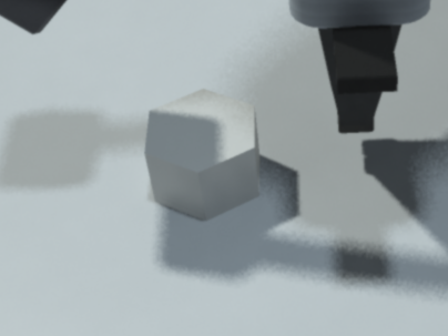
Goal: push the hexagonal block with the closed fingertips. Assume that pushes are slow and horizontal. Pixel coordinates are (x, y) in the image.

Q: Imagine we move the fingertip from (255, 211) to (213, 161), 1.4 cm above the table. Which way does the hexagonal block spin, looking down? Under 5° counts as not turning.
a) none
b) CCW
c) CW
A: a
